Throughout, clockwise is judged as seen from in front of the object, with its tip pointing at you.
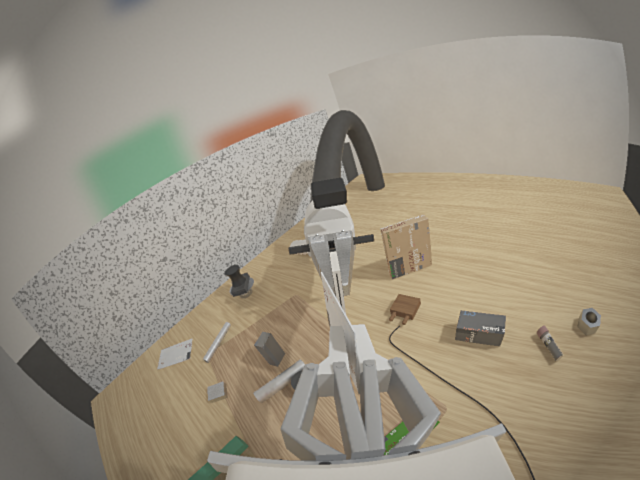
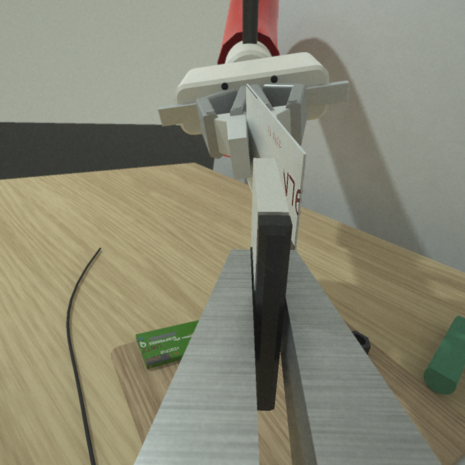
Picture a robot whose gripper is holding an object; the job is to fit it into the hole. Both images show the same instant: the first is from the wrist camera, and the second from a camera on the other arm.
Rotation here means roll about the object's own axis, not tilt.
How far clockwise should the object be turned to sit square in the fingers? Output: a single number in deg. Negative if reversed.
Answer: -6
